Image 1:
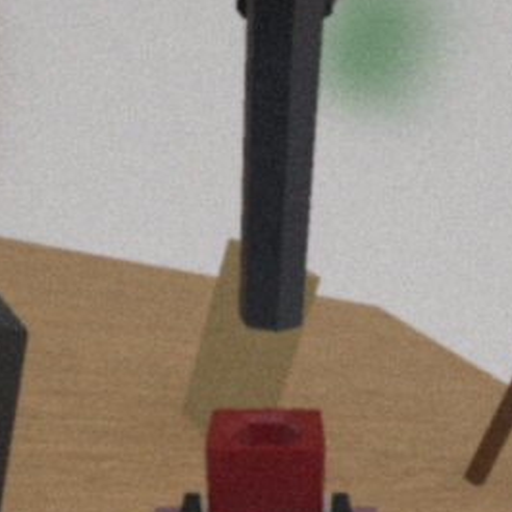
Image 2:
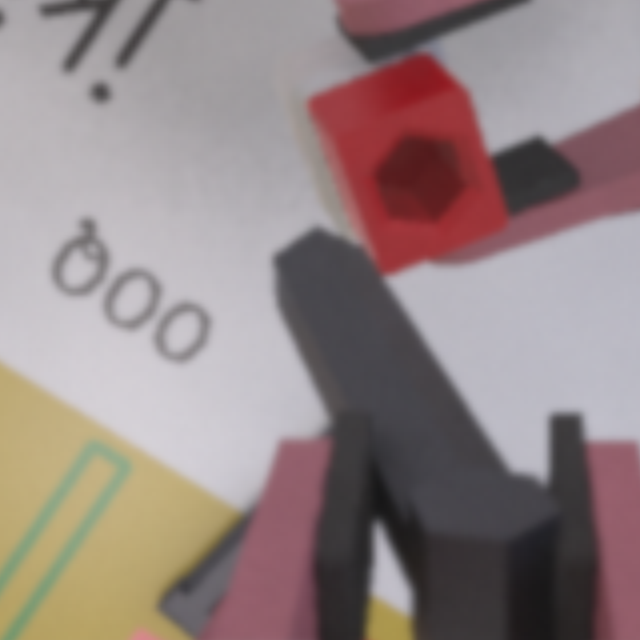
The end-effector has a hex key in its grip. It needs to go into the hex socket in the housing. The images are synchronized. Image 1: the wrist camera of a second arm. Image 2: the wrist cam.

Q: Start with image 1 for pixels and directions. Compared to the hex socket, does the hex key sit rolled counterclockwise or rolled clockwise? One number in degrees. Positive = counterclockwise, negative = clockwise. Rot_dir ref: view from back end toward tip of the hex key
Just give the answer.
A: -17

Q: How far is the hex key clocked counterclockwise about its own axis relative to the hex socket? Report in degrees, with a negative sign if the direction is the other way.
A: -17

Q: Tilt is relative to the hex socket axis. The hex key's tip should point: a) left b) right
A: b

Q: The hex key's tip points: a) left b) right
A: a

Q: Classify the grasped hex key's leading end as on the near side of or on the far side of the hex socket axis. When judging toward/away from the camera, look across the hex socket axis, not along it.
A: Far side

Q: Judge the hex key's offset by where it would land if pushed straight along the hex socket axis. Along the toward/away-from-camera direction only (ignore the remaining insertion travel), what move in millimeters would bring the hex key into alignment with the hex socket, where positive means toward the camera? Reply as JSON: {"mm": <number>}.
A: {"mm": 13.5}

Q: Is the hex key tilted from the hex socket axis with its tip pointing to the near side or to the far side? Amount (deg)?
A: 0 degrees

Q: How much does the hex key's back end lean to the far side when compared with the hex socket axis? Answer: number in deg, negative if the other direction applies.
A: 0

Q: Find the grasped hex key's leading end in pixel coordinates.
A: [269, 323]

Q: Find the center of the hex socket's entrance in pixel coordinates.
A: [265, 428]

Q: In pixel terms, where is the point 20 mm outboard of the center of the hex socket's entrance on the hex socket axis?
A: [264, 277]

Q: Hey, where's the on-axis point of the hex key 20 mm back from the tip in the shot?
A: [277, 172]

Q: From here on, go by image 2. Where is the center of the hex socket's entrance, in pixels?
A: [424, 184]

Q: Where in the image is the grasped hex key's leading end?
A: [318, 273]

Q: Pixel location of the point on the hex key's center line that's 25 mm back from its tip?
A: [380, 384]

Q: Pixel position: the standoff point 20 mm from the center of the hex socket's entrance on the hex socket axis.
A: [486, 262]

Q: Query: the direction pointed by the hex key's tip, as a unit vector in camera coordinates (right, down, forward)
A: [-0.29, -0.47, 0.83]

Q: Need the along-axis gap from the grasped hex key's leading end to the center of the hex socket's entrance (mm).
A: 10.5 mm

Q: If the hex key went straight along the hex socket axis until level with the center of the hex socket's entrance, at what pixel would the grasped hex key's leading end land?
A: [295, 231]

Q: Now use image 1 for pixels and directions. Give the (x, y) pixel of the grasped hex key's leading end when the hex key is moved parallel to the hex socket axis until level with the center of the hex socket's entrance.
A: [270, 392]
